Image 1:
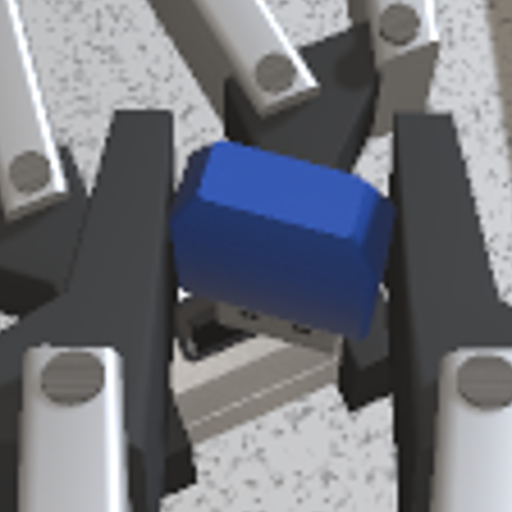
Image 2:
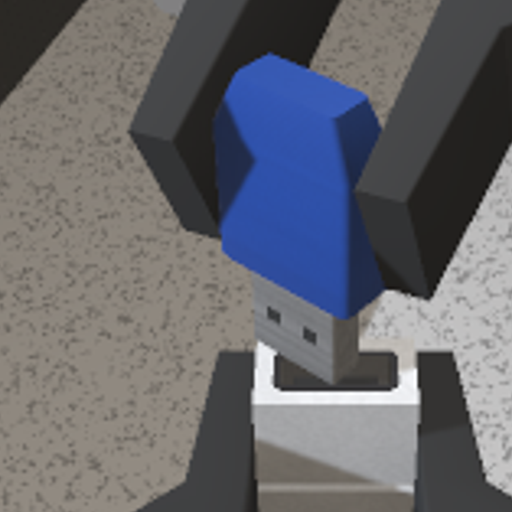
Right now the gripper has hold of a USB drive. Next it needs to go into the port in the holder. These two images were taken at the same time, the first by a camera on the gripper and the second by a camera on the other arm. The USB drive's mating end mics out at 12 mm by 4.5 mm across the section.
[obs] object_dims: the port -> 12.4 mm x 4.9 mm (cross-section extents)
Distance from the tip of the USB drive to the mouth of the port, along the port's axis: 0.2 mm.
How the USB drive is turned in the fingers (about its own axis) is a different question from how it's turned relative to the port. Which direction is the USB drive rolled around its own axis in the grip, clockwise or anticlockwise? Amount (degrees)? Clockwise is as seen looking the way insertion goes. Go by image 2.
Clockwise, 15 degrees
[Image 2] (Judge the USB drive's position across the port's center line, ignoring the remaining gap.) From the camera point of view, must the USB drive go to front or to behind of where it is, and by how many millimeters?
To front, 3 mm
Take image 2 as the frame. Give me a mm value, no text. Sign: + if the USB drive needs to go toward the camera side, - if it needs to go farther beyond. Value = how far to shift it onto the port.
3
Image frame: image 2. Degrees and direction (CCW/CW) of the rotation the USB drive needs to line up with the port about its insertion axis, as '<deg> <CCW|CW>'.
40 CCW
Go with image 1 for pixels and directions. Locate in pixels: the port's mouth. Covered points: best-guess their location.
[239, 308]
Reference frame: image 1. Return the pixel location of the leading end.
[281, 318]
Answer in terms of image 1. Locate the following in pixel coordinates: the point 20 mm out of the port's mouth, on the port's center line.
[235, 240]
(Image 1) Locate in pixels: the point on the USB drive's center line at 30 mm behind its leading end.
[282, 211]
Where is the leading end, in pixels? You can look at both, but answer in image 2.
[305, 352]
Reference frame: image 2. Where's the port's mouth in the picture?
[335, 370]
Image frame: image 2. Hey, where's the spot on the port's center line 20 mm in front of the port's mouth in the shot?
[335, 228]
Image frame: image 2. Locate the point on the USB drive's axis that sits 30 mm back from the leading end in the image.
[301, 131]
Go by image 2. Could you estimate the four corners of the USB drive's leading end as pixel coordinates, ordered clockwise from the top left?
[254, 340], [280, 320], [359, 365], [333, 387]
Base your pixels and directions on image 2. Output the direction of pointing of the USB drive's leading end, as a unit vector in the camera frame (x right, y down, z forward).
[0.00, 0.79, 0.61]
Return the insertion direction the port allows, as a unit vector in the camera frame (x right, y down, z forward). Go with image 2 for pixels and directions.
[0.00, 0.80, 0.61]
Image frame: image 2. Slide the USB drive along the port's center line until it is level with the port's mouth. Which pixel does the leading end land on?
[305, 353]
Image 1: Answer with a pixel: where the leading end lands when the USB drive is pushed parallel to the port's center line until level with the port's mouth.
[281, 318]
